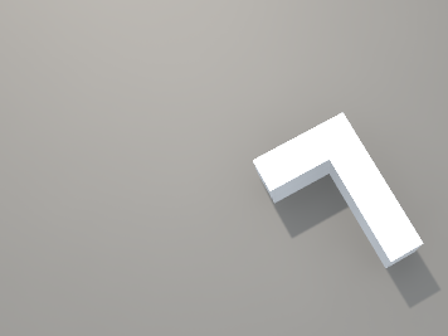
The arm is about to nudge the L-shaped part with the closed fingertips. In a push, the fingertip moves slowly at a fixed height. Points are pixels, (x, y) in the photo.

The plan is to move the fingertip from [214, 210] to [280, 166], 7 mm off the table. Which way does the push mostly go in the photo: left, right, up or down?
right

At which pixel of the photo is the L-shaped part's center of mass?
[342, 184]

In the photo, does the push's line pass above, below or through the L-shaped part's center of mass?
Above it

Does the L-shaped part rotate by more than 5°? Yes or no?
Yes
